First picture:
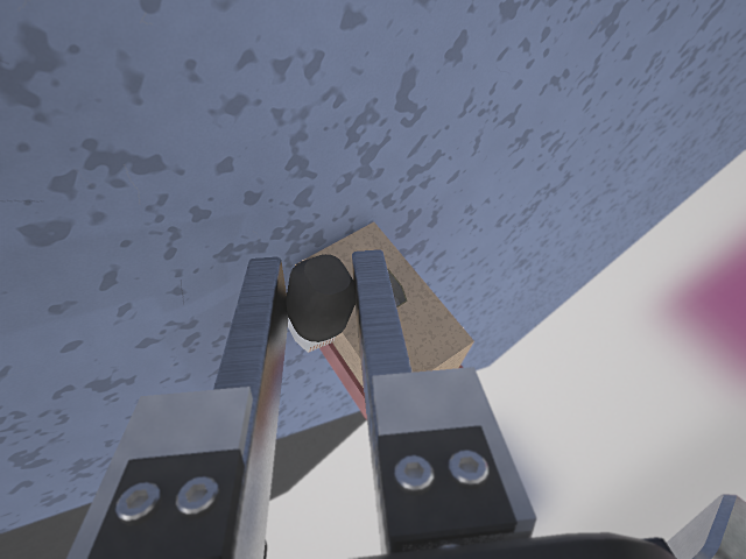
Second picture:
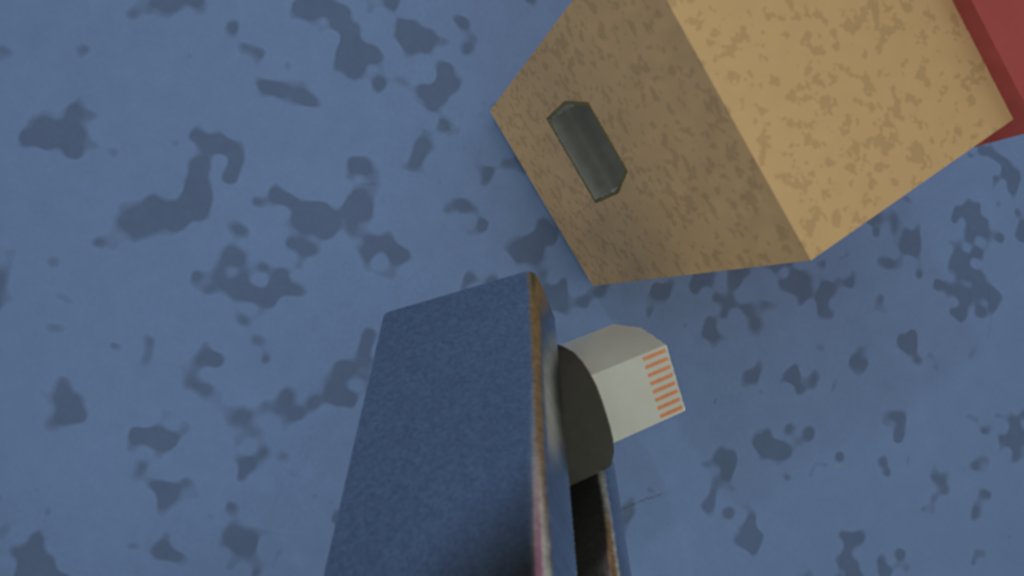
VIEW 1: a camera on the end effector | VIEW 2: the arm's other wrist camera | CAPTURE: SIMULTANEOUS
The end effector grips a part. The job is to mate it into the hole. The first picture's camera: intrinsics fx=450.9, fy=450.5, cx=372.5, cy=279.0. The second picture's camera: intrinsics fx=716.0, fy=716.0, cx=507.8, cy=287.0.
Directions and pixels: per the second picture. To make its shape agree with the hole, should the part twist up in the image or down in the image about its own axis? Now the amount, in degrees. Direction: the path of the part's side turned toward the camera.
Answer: 5° up

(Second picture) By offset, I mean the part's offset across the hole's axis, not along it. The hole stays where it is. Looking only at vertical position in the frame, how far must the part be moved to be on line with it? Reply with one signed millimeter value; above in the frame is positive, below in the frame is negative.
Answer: +31 mm

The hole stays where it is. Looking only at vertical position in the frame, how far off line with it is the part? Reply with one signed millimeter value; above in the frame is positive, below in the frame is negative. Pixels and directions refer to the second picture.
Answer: -31 mm

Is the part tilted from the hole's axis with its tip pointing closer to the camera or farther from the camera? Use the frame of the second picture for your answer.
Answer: farther

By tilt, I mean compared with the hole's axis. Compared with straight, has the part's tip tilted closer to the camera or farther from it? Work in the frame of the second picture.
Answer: Farther from the camera.

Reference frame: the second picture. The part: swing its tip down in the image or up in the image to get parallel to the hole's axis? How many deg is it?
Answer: 12° up

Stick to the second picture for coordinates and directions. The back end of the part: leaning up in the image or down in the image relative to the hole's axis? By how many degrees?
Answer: 12° up

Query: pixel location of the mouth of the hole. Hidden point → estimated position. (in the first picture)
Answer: (383, 292)

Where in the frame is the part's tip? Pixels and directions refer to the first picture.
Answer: (311, 330)

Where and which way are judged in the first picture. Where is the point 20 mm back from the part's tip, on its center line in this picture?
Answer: (319, 300)

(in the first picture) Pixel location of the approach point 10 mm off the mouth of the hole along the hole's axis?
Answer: (385, 279)

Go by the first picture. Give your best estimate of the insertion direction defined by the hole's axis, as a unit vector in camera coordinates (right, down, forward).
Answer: [-0.02, 0.49, 0.87]

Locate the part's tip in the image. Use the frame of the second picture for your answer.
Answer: (650, 370)

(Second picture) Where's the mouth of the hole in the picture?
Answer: (588, 149)

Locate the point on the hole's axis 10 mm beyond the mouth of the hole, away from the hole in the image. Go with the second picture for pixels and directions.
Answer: (531, 183)

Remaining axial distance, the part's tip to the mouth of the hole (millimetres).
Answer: 9 mm

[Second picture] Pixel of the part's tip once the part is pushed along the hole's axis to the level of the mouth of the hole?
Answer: (701, 335)

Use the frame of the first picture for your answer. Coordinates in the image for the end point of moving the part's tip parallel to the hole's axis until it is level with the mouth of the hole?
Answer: (314, 340)
